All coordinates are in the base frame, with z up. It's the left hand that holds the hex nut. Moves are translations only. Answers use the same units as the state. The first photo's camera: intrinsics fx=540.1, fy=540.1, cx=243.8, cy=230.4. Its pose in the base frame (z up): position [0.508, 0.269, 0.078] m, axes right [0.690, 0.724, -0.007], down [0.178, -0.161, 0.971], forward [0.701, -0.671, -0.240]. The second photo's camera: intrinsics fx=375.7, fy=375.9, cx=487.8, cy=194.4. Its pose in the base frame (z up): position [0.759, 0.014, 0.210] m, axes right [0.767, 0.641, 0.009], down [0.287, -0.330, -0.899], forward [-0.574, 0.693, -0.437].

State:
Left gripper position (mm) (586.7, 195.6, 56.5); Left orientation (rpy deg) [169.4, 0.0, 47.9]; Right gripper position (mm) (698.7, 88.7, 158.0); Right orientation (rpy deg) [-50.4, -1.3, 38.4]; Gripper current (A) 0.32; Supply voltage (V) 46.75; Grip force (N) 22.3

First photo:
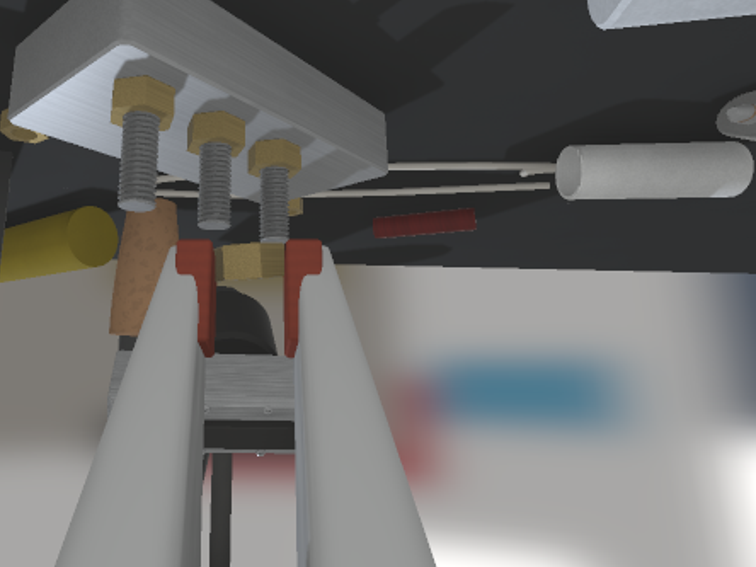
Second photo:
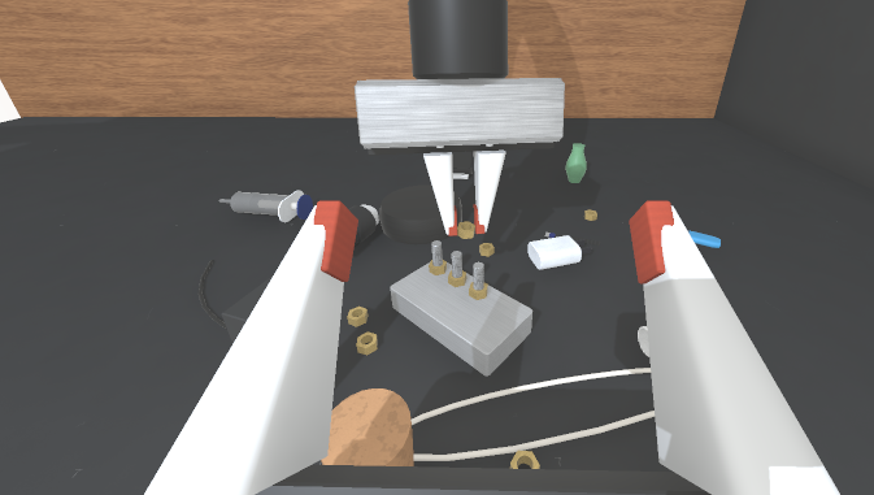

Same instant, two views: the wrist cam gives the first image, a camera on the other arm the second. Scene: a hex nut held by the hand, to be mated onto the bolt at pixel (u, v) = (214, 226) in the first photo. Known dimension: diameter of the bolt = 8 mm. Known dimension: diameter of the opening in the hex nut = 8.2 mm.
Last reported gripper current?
0.32 A
